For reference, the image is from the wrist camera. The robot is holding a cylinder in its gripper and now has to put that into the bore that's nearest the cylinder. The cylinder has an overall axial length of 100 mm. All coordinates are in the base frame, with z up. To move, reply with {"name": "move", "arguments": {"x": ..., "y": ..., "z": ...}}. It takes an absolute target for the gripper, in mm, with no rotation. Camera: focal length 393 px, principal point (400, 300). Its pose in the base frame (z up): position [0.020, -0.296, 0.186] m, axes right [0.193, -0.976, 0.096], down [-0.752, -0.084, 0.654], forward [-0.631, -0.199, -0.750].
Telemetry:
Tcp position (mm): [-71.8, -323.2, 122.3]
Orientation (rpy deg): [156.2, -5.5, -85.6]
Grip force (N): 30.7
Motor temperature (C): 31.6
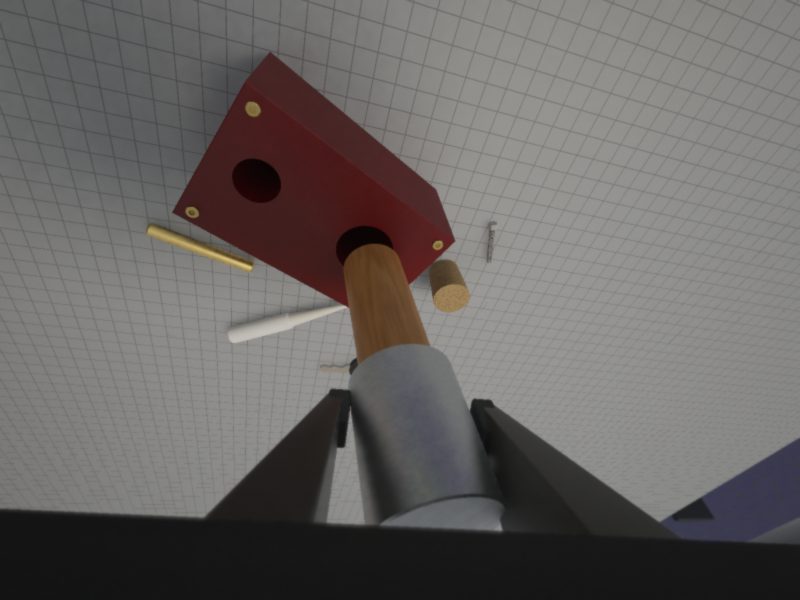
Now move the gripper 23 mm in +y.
{"name": "move", "arguments": {"x": -71.8, "y": -300.2, "z": 122.3}}
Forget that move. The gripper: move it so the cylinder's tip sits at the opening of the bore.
{"name": "move", "arguments": {"x": -68.3, "y": -319.8, "z": 115.2}}
